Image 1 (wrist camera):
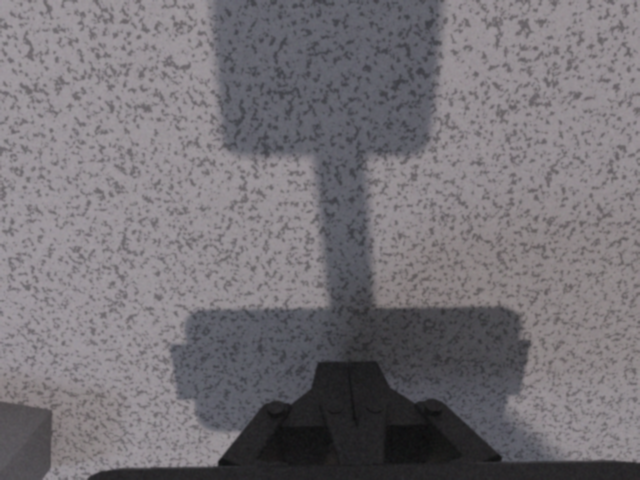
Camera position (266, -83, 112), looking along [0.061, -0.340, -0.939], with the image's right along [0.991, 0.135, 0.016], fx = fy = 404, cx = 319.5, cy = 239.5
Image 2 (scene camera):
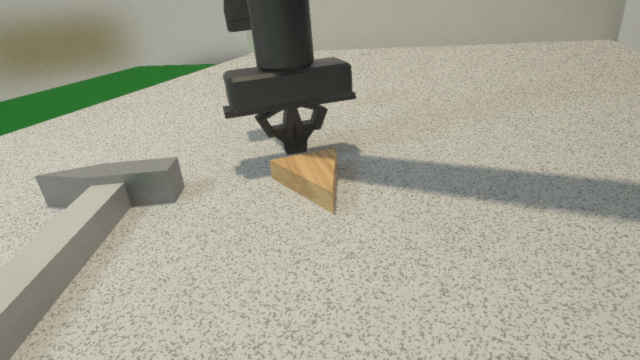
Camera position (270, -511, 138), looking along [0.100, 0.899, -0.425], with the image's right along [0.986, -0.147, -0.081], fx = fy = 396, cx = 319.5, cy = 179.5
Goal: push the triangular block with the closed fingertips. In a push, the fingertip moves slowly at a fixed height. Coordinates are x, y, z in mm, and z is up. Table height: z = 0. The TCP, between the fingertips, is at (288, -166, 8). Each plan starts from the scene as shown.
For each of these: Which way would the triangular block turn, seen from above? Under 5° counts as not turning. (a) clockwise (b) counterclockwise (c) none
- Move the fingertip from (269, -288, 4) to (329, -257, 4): b
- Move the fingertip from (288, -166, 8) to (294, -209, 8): c
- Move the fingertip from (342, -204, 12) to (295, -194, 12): b
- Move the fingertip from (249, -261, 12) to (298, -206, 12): a
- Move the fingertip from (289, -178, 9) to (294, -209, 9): c
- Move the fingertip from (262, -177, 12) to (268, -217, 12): b
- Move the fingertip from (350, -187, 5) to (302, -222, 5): b
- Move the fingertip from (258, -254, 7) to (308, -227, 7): b
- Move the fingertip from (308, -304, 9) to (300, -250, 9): c
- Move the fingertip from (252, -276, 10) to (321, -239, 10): b
